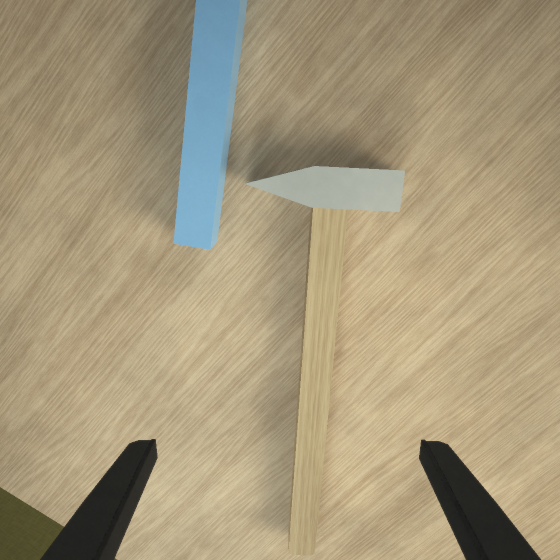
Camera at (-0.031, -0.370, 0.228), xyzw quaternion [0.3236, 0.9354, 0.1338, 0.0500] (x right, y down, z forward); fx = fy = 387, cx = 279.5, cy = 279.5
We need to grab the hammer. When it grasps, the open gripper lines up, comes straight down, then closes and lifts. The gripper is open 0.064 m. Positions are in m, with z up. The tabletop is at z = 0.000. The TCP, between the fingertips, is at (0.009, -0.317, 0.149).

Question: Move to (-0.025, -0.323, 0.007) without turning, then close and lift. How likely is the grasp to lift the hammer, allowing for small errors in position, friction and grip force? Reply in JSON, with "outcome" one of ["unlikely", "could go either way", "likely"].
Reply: {"outcome": "likely"}

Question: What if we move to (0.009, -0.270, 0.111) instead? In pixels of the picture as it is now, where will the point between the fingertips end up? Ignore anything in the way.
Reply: (366, 460)

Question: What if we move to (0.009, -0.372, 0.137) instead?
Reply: (149, 265)

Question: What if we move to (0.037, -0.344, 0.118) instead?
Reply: (164, 370)

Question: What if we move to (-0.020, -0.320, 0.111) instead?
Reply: (351, 313)

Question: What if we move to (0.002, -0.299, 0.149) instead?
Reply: (353, 481)

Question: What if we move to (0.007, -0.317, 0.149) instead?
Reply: (292, 445)

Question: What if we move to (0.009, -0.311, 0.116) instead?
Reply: (298, 390)

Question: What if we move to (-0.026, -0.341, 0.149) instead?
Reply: (345, 291)
